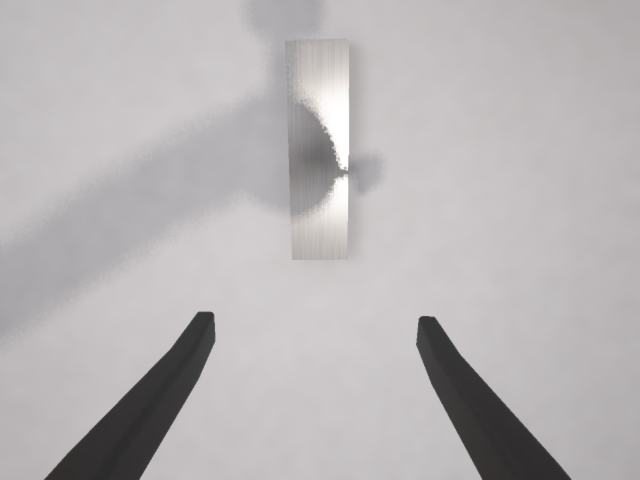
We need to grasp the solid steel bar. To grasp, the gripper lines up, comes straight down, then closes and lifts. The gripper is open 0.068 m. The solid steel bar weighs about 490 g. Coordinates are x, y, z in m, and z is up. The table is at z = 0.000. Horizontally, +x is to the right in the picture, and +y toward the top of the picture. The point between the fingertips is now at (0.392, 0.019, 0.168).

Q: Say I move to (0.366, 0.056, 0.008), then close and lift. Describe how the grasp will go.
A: A finger hits the solid steel bar on the way in.

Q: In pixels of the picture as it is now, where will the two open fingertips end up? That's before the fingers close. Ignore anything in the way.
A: (224, 155) and (330, 157)

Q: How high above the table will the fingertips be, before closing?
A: 0.008 m
